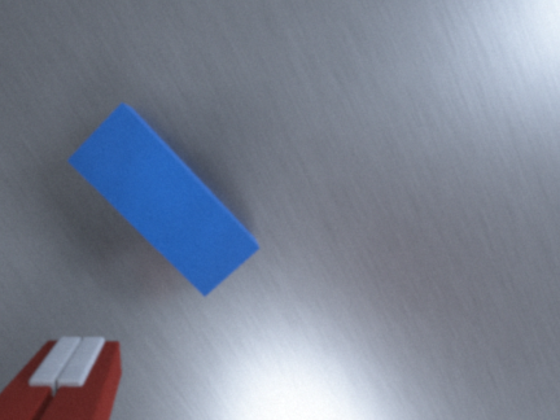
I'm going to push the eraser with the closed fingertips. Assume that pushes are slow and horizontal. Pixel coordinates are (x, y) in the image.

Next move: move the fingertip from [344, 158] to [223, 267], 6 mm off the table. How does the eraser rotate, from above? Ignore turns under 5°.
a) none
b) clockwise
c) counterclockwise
b
